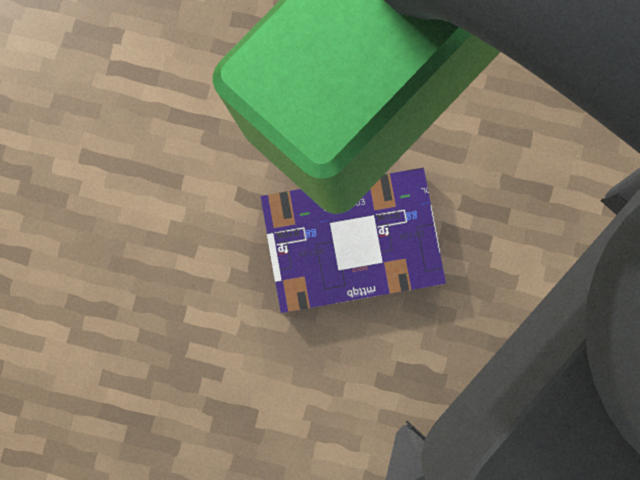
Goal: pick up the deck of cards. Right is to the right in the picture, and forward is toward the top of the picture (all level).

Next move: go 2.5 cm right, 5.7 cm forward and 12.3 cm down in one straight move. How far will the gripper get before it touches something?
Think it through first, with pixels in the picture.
Path of the gripper's tip: (519, 322) to (508, 199)
Height above the table: 17.1 cm to 4.8 cm
Nothing is in the way.
Answer: All the way
